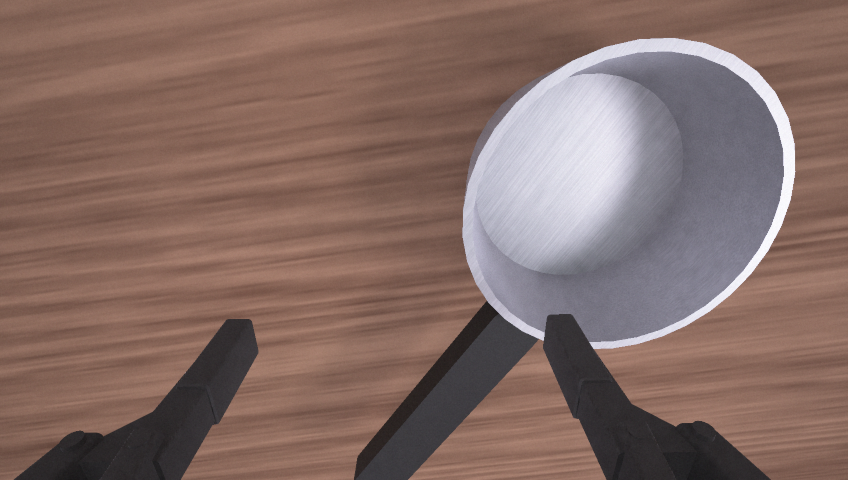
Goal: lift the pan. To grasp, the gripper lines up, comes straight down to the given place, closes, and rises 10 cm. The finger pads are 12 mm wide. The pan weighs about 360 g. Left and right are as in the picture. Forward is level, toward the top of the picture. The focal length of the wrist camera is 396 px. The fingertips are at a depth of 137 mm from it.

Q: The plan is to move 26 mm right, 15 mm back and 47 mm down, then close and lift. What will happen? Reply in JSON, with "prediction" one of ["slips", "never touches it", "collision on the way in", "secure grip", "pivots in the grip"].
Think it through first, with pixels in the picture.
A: Open fingertips: (355, 299) and (567, 296)
Their height above the table: 15 mm
Way in: a finger hits the pan at (594, 346).
Answer: {"prediction": "collision on the way in"}

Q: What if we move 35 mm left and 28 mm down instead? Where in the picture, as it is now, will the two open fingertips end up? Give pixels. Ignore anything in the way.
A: (197, 293) and (440, 290)

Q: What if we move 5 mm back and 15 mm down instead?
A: (272, 322) and (531, 319)

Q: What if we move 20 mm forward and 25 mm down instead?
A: (271, 252) and (532, 248)
